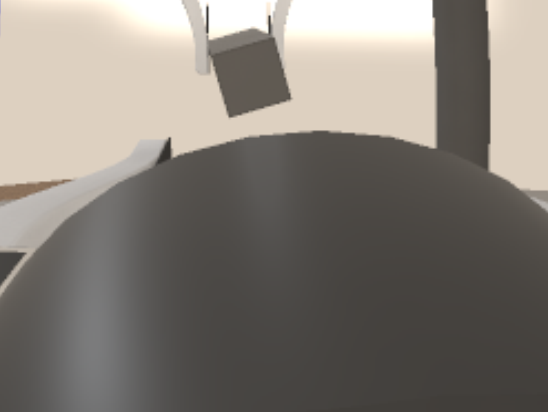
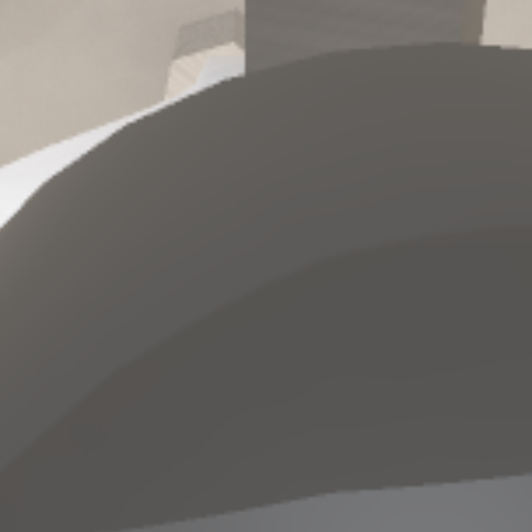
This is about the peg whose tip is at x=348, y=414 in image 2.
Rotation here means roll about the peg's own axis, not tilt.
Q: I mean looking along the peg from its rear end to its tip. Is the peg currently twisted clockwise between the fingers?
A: Yes

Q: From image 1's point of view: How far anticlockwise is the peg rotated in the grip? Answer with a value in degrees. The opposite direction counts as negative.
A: 16

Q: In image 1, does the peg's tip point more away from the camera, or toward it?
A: Toward

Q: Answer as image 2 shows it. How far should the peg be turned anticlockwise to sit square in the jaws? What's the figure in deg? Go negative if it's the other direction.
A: 16
